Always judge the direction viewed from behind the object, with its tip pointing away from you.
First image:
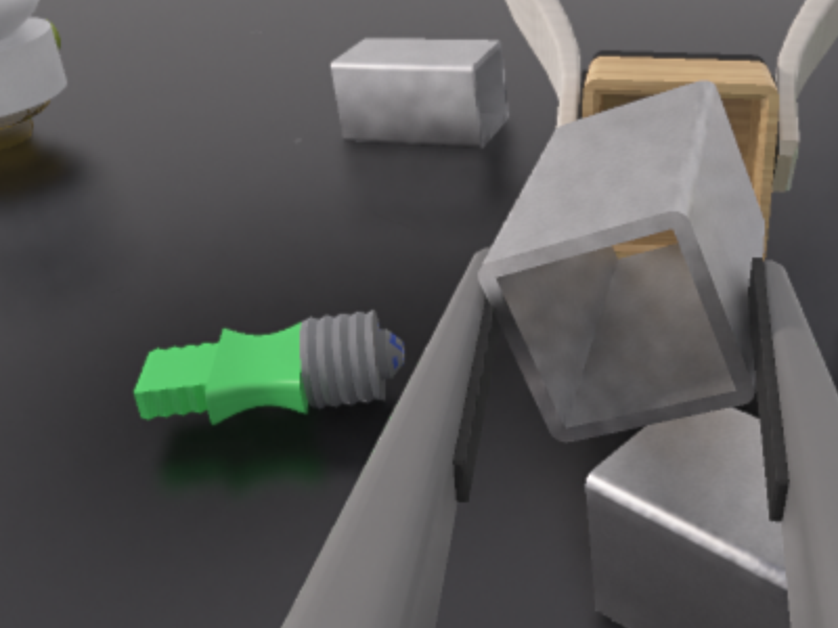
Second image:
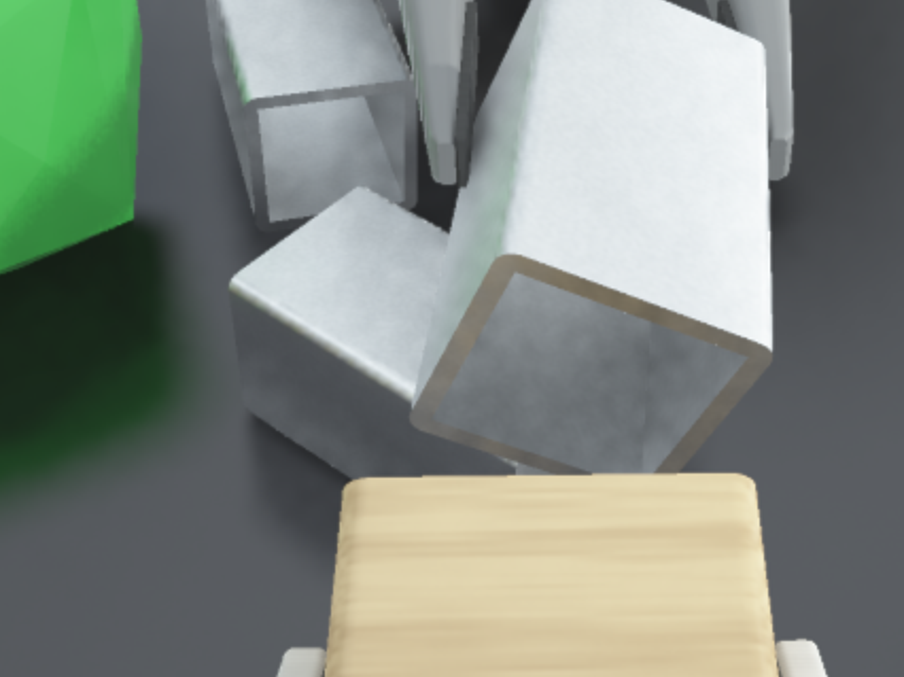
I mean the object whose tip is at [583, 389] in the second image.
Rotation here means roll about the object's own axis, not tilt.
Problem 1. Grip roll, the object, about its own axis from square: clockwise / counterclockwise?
counterclockwise
